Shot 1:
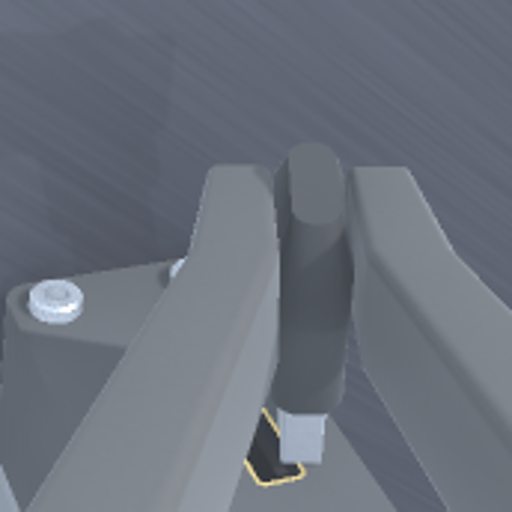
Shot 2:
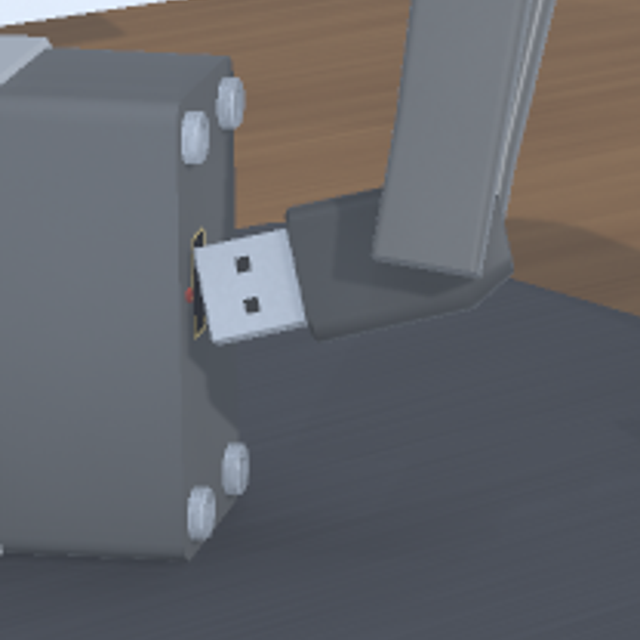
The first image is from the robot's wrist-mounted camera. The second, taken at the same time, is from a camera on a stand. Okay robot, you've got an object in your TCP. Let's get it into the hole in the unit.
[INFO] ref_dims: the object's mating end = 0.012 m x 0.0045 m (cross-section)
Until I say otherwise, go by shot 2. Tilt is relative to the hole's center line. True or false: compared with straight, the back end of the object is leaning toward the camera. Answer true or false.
false
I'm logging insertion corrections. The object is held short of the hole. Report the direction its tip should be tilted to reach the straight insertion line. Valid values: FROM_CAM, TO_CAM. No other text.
FROM_CAM
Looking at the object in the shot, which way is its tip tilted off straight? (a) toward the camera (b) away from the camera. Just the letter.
a
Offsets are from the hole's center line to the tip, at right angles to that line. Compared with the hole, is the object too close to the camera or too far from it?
Too close
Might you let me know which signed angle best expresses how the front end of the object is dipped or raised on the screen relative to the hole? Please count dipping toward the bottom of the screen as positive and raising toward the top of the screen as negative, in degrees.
+15°
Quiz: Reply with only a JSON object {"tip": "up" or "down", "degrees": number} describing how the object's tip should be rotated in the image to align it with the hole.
{"tip": "up", "degrees": 15}
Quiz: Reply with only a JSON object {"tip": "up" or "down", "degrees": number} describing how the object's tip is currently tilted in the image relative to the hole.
{"tip": "down", "degrees": 15}
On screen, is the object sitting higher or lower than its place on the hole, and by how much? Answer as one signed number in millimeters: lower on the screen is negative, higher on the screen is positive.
-1.7 mm
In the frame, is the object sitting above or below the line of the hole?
Below
